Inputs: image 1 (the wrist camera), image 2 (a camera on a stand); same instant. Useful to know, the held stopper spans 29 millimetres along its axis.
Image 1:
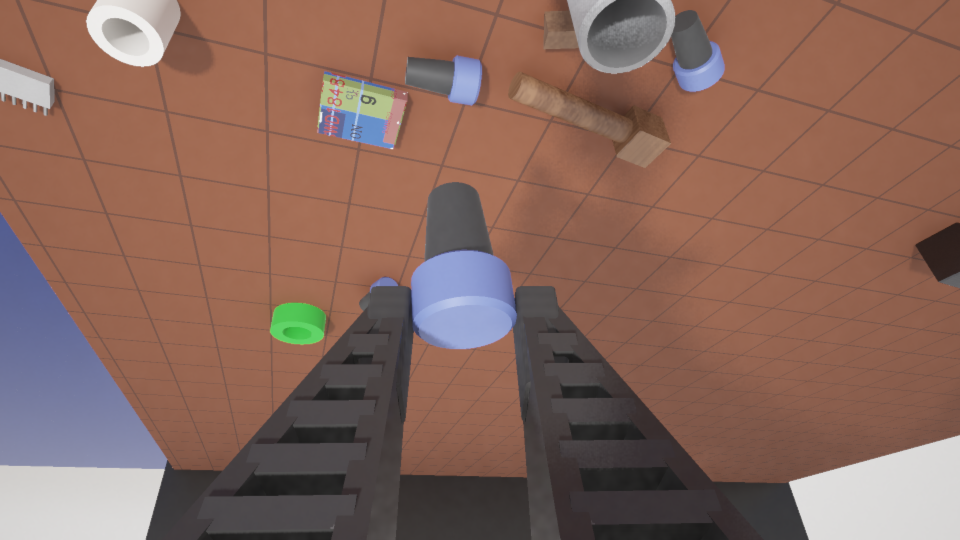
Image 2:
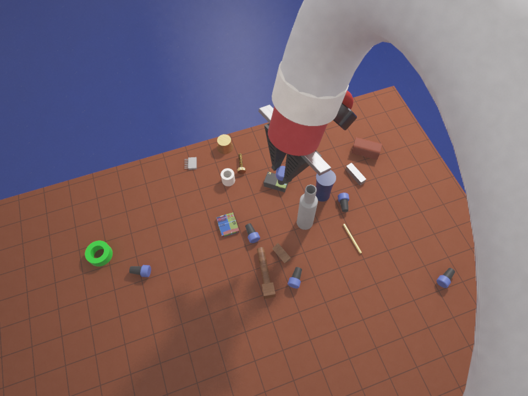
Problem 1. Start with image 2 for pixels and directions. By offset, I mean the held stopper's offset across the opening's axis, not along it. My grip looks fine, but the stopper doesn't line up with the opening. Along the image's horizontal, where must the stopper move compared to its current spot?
To the right of it.
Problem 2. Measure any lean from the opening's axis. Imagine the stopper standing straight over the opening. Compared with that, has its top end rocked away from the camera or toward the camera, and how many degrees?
Toward the camera, 1.7 degrees.
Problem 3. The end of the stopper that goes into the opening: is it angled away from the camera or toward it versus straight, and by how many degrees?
Away from the camera, 1.7°
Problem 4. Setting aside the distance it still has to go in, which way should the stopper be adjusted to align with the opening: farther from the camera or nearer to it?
Nearer
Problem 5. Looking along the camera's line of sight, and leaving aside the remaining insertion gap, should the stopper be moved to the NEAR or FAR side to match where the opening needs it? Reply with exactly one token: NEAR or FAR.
NEAR
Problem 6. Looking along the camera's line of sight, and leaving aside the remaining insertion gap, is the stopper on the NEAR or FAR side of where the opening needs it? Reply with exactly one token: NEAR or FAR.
FAR
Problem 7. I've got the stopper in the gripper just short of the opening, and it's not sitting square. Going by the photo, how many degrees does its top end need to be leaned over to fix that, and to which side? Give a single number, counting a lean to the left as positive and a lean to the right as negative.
2.5°
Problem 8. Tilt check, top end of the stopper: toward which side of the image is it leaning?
Right
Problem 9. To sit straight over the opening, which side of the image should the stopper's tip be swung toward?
Right
